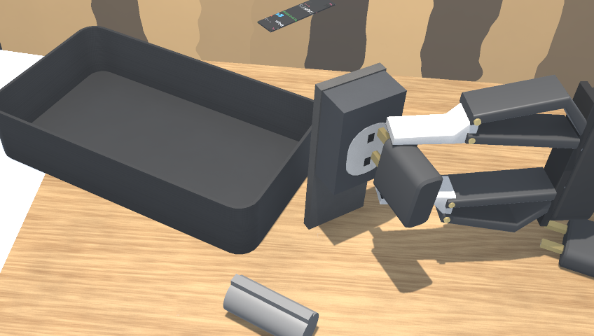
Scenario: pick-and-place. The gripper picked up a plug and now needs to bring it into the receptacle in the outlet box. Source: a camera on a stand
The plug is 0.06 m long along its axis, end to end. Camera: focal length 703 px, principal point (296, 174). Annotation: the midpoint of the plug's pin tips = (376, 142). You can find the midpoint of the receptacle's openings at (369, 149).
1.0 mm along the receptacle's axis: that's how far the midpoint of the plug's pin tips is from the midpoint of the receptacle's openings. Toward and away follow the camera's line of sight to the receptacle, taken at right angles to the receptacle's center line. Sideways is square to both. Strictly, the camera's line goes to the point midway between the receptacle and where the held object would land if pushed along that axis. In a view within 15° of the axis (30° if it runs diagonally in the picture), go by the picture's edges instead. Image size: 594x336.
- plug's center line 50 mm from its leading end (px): (416, 193)
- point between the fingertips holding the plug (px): (383, 161)
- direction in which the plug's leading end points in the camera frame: [-0.44, -0.68, 0.59]
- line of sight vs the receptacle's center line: 56 deg
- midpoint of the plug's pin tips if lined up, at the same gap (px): (369, 150)
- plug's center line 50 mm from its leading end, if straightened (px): (422, 189)
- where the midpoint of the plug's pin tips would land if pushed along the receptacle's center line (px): (375, 141)

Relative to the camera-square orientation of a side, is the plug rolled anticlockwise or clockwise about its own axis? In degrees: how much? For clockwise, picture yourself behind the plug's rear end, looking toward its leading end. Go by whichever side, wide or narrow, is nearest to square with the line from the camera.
clockwise, 36 deg

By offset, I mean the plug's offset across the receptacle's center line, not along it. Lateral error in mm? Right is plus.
7 mm

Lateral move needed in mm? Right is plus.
-7 mm

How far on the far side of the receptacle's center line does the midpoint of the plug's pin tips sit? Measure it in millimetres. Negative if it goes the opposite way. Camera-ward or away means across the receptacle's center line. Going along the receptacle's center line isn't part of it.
-2
